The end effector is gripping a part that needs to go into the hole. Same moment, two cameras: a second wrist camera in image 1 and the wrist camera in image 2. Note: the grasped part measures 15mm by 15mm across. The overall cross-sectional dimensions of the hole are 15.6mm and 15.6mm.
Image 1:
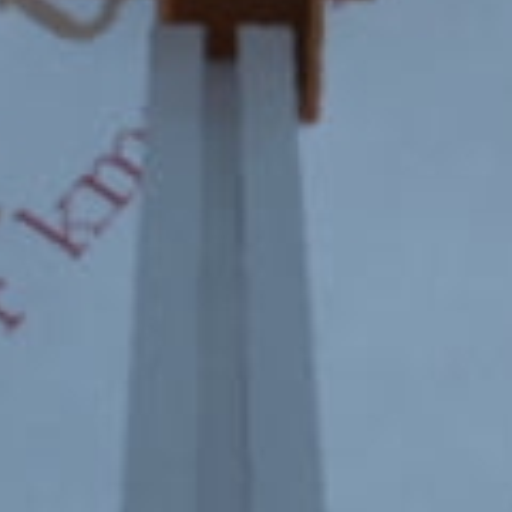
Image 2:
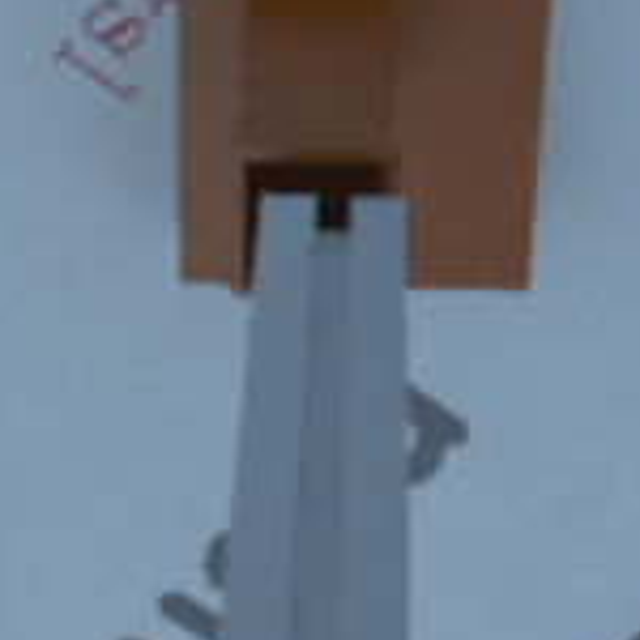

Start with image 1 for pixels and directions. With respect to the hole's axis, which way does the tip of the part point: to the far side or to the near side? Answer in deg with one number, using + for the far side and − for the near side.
2
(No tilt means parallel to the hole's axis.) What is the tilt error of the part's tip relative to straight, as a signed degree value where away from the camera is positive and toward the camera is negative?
+2°
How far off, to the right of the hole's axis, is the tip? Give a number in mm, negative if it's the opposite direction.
-2
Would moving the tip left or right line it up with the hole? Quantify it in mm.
right, 2 mm
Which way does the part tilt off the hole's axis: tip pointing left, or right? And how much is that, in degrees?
left, 1 degree
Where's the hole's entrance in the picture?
(239, 51)
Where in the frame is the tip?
(219, 89)
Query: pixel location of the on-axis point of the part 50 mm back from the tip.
(220, 341)
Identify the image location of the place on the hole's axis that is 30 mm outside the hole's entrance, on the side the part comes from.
(236, 189)
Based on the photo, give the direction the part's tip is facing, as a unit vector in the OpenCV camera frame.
[-0.01, -0.42, 0.91]
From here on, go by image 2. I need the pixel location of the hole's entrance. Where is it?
(313, 225)
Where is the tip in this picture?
(332, 258)
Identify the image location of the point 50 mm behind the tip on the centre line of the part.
(319, 544)
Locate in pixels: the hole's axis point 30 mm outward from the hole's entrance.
(310, 365)
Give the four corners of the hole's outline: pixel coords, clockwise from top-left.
(243, 159), (386, 162), (381, 288), (242, 285)
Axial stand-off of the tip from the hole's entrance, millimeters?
8 mm
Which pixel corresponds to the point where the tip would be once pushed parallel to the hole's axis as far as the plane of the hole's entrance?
(332, 222)
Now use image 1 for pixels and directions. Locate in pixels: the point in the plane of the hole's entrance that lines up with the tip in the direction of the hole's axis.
(220, 53)
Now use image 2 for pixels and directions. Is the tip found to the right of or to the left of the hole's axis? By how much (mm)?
right, 2 mm
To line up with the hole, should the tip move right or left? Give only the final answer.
left
